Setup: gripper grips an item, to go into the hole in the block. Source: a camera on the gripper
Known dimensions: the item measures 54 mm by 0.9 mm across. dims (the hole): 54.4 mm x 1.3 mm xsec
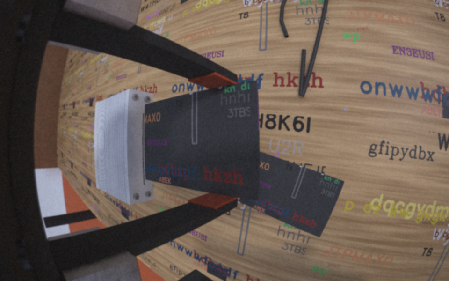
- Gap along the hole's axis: 7 mm
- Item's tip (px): (144, 141)
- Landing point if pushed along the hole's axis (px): (139, 141)
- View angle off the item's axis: 34 degrees
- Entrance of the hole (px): (143, 149)
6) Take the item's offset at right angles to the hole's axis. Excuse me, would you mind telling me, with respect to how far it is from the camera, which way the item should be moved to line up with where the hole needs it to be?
Farther from the camera
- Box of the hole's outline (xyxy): [142, 114, 144, 183]
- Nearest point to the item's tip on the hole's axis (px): (148, 149)
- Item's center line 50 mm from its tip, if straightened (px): (197, 142)
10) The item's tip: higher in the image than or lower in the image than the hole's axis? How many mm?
Higher, 5 mm
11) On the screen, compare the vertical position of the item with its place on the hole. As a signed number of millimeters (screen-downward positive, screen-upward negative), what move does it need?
+5 mm
